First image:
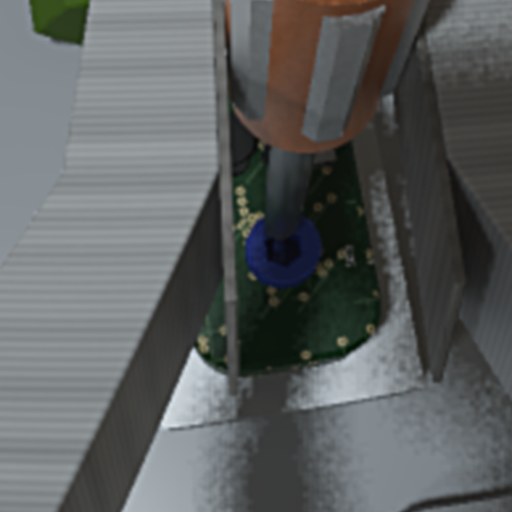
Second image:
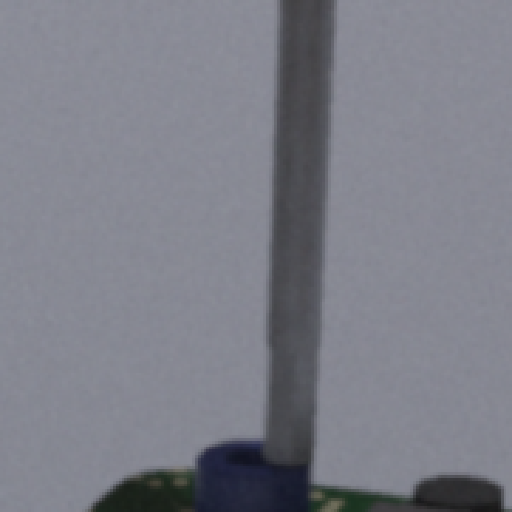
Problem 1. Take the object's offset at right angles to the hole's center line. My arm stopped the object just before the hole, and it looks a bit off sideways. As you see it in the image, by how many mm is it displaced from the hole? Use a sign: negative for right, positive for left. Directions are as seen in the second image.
-3 mm
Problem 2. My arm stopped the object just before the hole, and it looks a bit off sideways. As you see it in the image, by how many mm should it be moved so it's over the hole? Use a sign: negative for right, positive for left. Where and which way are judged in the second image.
+3 mm
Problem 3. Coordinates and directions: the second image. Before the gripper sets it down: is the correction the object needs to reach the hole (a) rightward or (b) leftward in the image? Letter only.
b
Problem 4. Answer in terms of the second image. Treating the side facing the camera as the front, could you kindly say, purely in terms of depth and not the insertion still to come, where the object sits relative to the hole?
In front of it
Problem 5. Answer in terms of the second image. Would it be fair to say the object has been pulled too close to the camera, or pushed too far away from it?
pulled
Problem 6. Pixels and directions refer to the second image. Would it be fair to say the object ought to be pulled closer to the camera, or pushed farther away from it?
pushed
